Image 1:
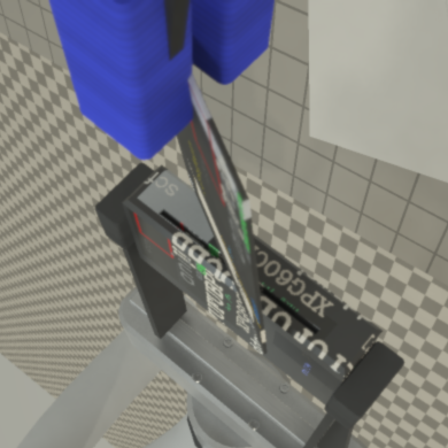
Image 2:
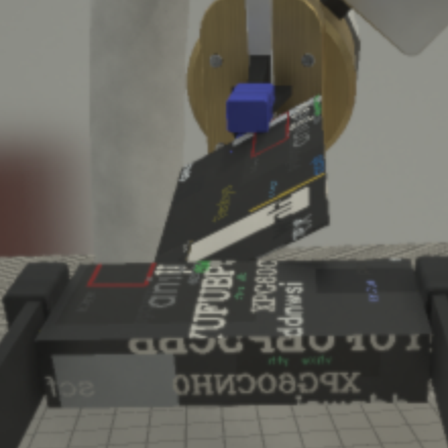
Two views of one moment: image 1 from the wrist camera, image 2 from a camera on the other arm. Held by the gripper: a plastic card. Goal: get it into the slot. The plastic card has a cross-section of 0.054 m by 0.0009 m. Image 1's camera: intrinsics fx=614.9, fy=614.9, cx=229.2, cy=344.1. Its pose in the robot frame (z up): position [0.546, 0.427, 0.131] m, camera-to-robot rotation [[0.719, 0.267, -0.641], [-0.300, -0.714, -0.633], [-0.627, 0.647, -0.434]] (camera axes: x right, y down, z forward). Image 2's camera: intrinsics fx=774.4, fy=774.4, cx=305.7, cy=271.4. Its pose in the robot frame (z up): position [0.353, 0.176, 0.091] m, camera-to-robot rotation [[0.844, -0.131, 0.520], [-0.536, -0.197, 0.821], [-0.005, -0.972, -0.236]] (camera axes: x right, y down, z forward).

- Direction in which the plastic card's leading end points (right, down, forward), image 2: [0.01, 0.54, -0.84]
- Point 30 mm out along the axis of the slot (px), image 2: (249, 227)
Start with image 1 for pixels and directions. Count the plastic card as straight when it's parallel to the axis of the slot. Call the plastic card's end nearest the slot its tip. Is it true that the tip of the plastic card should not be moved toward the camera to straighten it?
No
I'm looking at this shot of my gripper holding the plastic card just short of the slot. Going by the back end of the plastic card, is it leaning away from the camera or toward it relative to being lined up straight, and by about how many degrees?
Toward the camera, 5°
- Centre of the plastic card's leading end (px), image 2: (230, 271)
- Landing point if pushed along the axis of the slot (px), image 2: (230, 273)
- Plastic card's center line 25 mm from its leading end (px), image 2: (237, 221)
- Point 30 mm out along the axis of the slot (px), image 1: (236, 211)
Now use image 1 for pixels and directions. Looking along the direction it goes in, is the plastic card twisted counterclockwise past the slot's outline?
No.
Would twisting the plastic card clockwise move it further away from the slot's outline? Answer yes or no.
Yes
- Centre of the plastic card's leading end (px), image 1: (226, 262)
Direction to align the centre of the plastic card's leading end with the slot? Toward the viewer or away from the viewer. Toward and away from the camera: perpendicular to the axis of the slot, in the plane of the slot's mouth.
Toward
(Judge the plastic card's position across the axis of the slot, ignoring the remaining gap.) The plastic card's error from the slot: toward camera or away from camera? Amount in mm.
Away from camera, 1.3 mm.
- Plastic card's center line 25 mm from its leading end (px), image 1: (216, 223)
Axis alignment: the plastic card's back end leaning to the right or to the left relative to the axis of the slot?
Left
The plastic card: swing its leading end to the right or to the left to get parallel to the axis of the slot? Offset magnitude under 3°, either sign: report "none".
Left
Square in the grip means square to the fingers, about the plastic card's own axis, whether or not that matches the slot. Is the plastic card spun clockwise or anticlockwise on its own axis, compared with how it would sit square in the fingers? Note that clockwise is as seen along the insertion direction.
Clockwise
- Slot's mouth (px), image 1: (236, 269)
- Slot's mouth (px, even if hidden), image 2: (242, 276)
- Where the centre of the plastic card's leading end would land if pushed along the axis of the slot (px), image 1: (226, 264)
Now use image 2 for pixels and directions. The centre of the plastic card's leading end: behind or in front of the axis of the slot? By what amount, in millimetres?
In front, 0.1 mm
